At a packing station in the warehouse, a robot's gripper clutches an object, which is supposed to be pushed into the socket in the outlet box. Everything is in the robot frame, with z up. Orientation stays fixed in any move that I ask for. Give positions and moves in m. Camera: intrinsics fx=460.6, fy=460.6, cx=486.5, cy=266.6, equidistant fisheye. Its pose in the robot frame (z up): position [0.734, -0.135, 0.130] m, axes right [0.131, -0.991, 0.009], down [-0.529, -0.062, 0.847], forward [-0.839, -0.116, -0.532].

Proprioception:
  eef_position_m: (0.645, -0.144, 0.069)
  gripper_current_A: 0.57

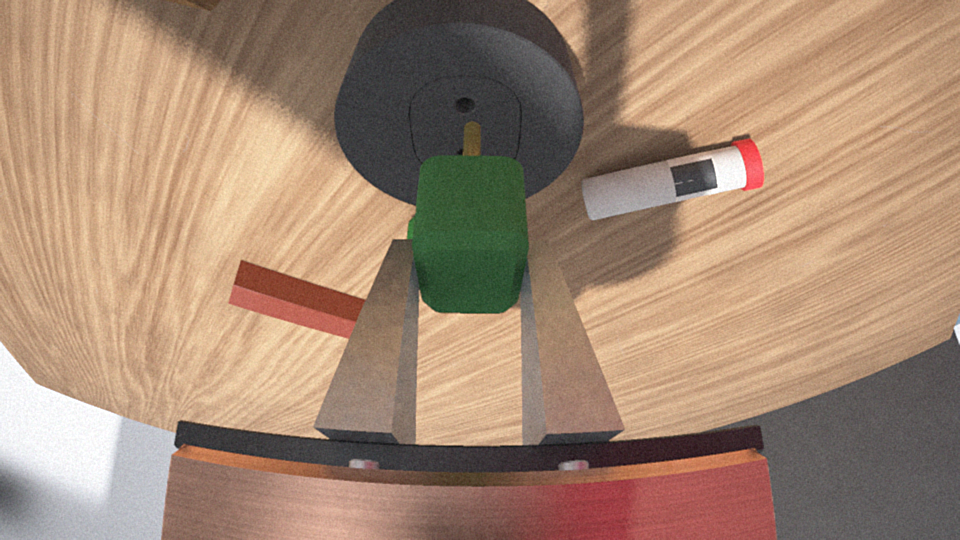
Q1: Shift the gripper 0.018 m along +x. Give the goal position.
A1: (0.663, -0.144, 0.069)

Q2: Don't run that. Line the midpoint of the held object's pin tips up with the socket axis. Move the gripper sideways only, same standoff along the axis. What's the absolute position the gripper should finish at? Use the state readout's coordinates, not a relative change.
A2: (0.646, -0.142, 0.069)
